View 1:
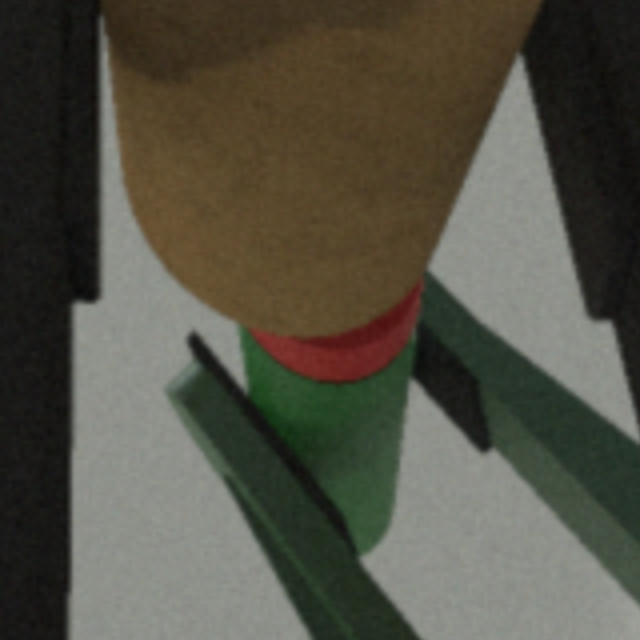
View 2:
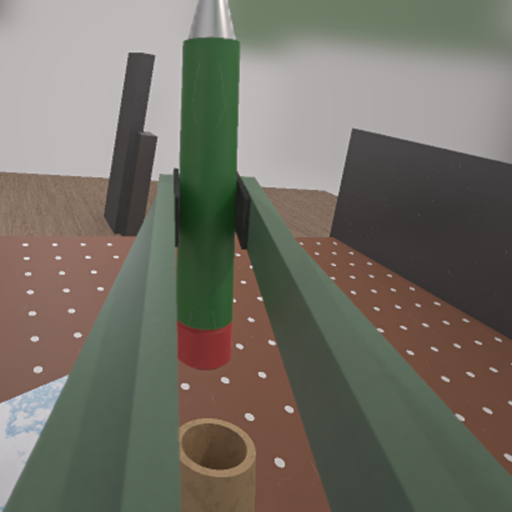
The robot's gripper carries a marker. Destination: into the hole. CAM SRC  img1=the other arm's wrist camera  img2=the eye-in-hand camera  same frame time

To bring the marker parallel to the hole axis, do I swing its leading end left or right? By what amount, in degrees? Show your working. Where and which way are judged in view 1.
Leading end at (322,234)
50 mm back along its center line: (326,426)
If it were straight, that would be at (289,389)
The difference has a component of 42.4 px right
At about 11.86 px/mm, that's 42.4 / 11.86 = 3.6 mm
Its tail end leans asin(3.6 / 50) = 4° that way, so its leading end points left
=> 4 degrees right
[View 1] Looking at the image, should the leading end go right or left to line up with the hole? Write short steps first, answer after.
Leading end at (322,234), hole at (280,151)
Gap along the axis ≈ 20.0 mm
Pushed straight in, it lands at (344,136)
Its miss has a component of 60.3 px right
Scale that way ≈ 18.39 px/mm
Offset = 60.3 / 18.39 = 3.3 mm
=> left
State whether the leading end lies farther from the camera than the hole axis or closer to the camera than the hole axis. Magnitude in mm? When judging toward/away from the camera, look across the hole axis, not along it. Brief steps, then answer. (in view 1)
View 1: leading end at (322,234), hole at (280,151)
View 2: leading end at (202,355), hole at (213,444)
Let g be the gap along the axis, d the offset away from view 1's camera, and s the offset to the right in view 1
s ≈ 3.3 mm
In view 1 it looks 4.4 mm out along the axis: 0.3 g - 0.95 d + 0.05 s = 4.4
In view 2 it looks 15.6 mm out along the axis: 0.84 g + 0.25 d - 0.49 s = 15.6
Solving: g = 19.9 mm, d = 1.8 mm
=> 1.8 mm farther
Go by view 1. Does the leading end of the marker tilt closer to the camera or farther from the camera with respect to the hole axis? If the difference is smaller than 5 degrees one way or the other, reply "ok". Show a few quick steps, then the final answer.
Leading end at (322,234)
50 mm back along its center line: (326,426)
If it were straight, that would be at (289,389)
The difference has a component of 23.4 px closer to the camera
At about 12.57 px/mm, that's 23.4 / 12.57 = 1.9 mm
Its tail end leans asin(1.9 / 50) = 2° that way, so its leading end points farther from the camera
=> ok
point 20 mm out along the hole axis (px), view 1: (268,247)
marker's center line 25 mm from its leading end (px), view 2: (205,245)
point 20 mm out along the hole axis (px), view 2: (216,352)
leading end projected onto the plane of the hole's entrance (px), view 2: (199,449)
